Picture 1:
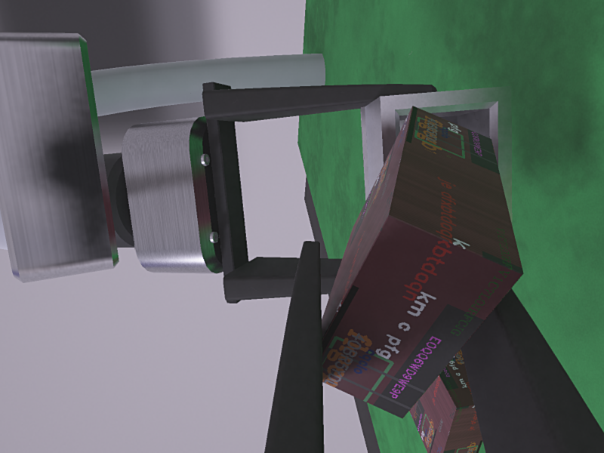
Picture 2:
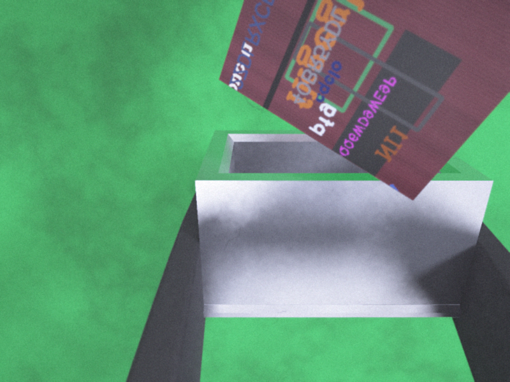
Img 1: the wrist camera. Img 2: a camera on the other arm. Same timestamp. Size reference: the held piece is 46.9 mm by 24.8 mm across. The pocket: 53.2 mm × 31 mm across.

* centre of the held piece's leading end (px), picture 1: [415, 187]
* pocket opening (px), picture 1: [448, 189]
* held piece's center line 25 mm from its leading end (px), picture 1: [410, 226]
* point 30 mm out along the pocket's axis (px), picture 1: [483, 198]
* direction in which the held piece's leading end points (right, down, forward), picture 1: [0.26, -0.50, 0.82]
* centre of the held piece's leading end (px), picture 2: [329, 118]
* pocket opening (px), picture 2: [327, 150]
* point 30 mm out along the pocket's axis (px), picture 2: [336, 33]
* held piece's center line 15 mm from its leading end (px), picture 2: [363, 58]
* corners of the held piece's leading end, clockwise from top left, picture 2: [218, 80], [268, 57], [427, 152], [412, 201]
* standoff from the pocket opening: 12 mm
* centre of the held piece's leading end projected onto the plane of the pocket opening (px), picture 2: [325, 168]
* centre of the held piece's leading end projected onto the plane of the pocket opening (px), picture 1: [406, 184]
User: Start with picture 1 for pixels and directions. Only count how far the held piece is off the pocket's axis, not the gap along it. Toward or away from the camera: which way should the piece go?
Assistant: Away from the camera
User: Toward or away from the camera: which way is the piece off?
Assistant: Toward the camera
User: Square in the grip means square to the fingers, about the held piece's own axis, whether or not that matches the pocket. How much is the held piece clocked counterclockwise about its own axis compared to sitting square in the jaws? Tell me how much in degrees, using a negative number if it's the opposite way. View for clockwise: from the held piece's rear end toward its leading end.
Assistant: -18.5
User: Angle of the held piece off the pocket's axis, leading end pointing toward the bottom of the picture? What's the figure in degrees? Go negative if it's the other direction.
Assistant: -24.9
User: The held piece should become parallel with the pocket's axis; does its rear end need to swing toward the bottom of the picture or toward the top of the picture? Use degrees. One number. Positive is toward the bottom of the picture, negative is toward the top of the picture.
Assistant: -24.9
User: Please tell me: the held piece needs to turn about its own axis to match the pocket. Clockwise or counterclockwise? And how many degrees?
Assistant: counterclockwise, 26.2°
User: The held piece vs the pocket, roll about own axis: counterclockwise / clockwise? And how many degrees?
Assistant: clockwise, 26.2°
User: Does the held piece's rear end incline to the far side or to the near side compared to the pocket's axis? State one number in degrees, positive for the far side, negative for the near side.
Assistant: -10.8
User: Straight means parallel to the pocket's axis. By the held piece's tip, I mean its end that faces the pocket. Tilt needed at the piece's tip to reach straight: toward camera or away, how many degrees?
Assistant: Toward, 10.8°
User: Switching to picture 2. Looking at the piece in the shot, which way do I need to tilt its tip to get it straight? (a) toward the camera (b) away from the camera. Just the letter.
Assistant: a
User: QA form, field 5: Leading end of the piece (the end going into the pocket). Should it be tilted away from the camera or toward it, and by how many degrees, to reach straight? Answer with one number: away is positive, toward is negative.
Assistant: -14.4°
